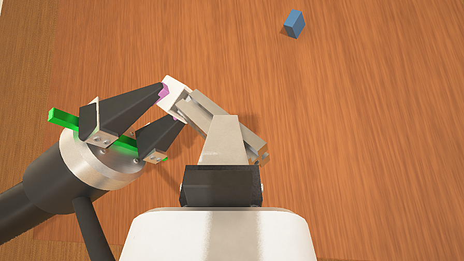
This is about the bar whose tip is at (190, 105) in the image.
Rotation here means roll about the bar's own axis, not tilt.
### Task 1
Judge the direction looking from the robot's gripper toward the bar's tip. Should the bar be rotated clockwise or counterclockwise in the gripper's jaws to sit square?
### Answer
clockwise
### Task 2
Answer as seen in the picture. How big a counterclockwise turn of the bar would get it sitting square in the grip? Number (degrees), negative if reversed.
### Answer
-17
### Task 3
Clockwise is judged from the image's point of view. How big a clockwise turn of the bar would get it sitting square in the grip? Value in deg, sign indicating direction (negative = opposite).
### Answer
17
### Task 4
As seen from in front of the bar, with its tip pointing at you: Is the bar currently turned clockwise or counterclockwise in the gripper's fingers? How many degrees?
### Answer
clockwise, 17 deg
